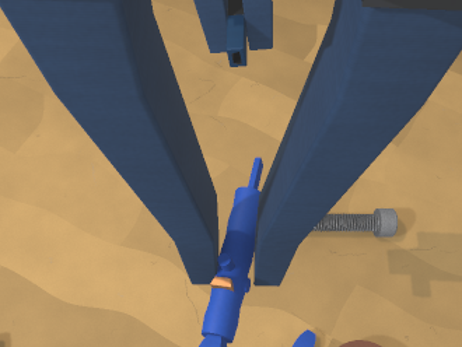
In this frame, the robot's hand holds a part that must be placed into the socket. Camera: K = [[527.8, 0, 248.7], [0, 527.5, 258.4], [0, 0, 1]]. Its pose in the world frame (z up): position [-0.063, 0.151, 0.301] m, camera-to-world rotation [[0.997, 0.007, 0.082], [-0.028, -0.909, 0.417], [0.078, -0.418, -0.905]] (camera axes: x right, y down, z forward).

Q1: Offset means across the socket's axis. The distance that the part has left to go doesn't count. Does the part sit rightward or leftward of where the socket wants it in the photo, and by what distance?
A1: Rightward, 7.3 mm
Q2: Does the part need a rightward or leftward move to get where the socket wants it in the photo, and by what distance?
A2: Leftward, 7.3 mm
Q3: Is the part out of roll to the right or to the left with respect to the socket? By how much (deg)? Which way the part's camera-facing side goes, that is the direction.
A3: Unclear from this view: probably between 30 degrees left and 0 degrees. A closer look or another angle would help.
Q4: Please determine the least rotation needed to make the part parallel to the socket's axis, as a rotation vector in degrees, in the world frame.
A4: [-2, 0, 11]
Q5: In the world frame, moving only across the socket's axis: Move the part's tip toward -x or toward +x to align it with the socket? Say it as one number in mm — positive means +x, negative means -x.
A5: -8.0
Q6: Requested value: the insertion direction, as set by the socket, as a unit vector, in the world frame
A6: [0.04, 1.00, 0.05]
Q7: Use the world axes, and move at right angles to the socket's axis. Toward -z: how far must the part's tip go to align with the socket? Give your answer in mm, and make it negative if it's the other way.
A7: -10.7
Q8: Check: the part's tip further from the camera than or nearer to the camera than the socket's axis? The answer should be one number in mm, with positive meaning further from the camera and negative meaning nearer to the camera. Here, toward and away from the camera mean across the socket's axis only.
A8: 11.2
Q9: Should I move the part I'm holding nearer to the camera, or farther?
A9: I should move it nearer.
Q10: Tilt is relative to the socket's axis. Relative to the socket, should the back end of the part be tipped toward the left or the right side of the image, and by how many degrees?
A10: Toward the right side, 11 degrees
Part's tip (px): (259, 161)
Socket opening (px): (236, 58)
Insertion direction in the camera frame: [0.01, -0.93, 0.38]
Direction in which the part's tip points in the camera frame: [0.21, -0.91, 0.35]
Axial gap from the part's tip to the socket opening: 28.8 mm
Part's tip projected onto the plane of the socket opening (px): (259, 84)
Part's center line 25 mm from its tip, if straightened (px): (258, 236)
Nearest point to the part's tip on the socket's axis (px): (234, 138)
